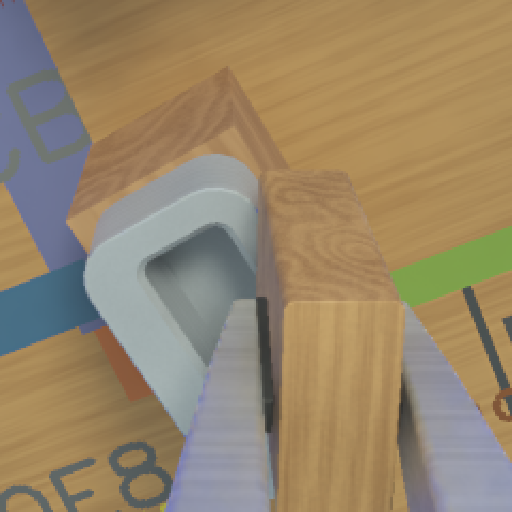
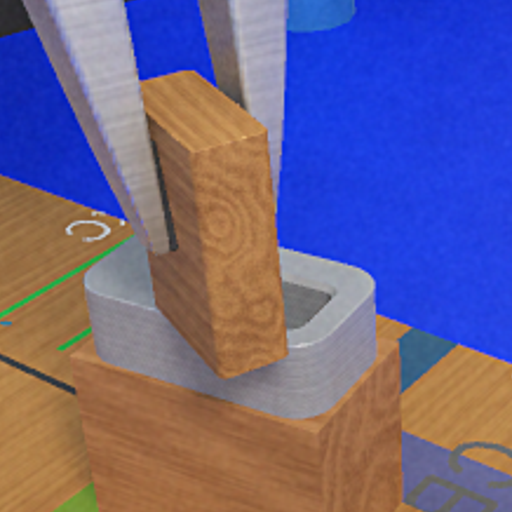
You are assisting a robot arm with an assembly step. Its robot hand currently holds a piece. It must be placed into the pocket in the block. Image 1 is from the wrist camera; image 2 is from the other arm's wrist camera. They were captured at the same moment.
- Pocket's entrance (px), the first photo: (230, 324)
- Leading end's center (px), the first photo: (300, 260)
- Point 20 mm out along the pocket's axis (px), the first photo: (232, 377)
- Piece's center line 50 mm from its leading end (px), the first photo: (335, 402)
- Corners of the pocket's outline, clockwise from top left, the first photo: (138, 269), (221, 224), (318, 377), (238, 418)
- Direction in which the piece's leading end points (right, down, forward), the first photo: [-0.01, -0.30, 0.95]
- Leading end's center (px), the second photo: (220, 329)
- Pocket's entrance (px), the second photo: (245, 289)
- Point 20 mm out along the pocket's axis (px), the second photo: (238, 215)
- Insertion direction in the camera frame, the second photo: [0.00, 0.82, 0.57]
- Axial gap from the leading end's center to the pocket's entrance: 2 mm
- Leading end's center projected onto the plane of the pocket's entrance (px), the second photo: (220, 335)
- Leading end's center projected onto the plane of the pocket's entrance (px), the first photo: (300, 256)

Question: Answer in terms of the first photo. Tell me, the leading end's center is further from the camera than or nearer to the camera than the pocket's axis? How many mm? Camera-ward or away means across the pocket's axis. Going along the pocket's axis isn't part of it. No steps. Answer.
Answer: Nearer, 13 mm

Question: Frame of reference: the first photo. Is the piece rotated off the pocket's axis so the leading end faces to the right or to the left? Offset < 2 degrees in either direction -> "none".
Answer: none

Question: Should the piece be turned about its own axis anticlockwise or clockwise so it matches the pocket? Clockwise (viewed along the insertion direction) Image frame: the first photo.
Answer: Anticlockwise
